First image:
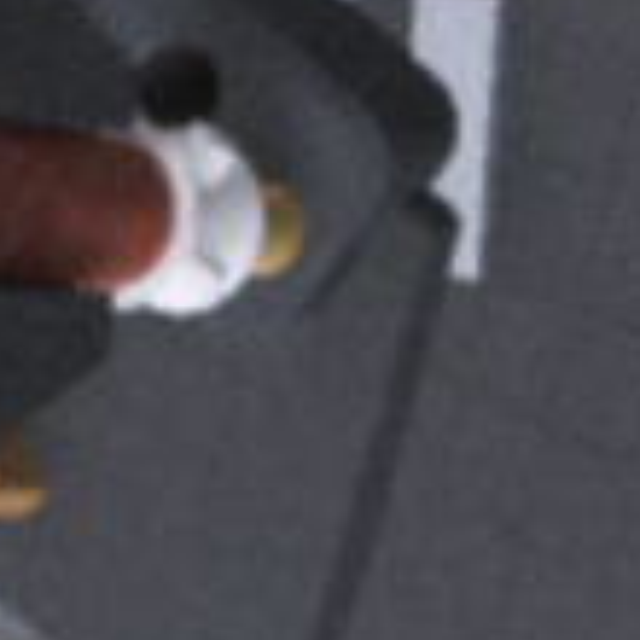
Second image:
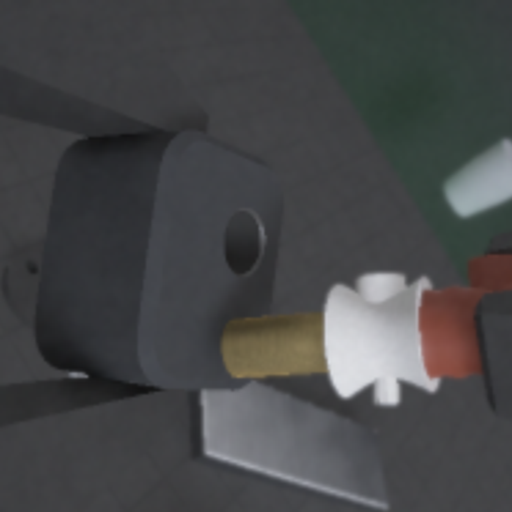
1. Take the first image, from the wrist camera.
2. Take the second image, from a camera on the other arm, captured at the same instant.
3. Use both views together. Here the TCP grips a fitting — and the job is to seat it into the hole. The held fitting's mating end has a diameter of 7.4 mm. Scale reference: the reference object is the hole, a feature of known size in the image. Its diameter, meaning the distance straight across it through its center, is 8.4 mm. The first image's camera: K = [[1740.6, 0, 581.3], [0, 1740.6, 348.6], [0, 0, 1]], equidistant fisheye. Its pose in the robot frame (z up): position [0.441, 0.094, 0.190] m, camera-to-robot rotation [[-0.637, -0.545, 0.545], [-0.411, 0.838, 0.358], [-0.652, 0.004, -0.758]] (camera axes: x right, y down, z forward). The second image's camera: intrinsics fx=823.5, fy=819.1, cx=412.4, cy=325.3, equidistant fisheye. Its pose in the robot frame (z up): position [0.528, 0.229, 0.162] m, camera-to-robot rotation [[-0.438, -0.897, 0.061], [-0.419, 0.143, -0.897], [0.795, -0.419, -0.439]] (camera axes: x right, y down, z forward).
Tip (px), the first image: (263, 228)
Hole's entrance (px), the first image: (175, 89)
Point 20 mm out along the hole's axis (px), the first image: (53, 127)
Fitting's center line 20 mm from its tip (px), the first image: (146, 216)
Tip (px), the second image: (233, 348)
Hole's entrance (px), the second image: (245, 242)
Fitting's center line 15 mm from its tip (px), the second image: (346, 340)
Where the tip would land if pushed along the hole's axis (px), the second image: (217, 346)
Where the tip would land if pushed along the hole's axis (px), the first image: (276, 221)
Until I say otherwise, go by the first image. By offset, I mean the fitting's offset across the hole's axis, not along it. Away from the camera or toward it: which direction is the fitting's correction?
Away from the camera.
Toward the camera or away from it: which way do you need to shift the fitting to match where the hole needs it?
Away
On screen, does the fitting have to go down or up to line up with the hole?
Up
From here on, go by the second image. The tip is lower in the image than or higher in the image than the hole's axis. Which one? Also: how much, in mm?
13.8 mm lower
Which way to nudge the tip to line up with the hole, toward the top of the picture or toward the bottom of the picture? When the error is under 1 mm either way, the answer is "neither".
Up
